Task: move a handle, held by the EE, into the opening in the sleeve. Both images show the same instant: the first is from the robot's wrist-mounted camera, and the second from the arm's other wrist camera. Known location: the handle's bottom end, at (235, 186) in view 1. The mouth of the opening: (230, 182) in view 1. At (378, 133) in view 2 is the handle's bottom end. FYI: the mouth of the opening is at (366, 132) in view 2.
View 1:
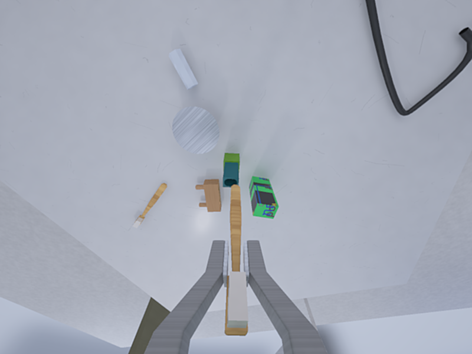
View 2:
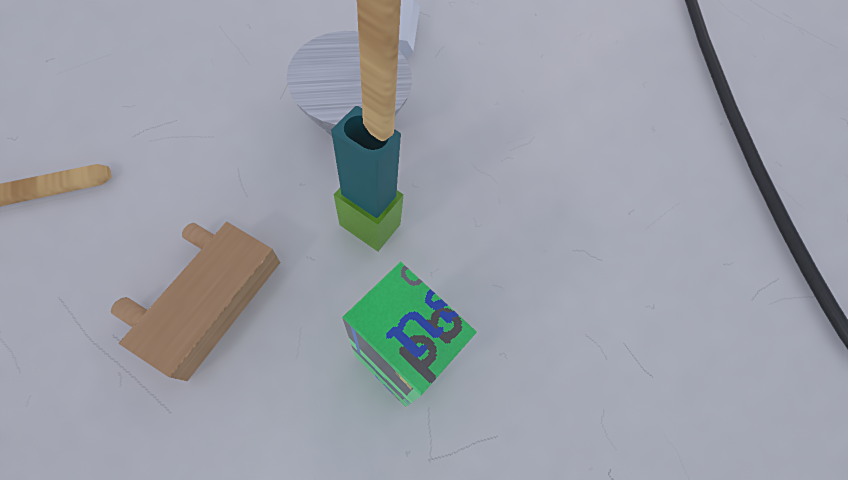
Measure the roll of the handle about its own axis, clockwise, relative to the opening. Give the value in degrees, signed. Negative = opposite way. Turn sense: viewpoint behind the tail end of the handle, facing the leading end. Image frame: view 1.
+2

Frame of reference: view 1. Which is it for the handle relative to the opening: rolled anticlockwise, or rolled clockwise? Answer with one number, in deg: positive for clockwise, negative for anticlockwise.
+2

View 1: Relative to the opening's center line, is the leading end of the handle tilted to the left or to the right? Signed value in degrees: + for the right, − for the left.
0

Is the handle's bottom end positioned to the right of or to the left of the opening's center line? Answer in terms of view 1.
Right

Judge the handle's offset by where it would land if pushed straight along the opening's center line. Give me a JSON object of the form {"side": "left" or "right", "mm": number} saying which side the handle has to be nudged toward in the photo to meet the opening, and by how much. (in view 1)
{"side": "left", "mm": 6}

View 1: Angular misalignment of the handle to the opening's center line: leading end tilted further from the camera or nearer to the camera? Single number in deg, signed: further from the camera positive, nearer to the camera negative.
0

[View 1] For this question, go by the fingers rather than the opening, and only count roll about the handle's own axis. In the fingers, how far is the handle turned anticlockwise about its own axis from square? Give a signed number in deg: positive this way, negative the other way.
-5

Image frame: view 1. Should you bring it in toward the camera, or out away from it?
In toward the camera
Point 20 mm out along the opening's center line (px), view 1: (230, 192)
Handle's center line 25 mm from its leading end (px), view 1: (235, 199)
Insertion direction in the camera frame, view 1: [0.00, -0.51, 0.86]
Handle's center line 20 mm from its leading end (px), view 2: (378, 89)
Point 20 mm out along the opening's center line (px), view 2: (364, 89)
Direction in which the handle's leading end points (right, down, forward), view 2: [-0.10, 0.40, 0.91]
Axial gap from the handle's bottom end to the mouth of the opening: 5 mm
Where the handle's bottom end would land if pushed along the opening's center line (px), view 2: (378, 143)
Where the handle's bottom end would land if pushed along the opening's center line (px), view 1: (235, 183)
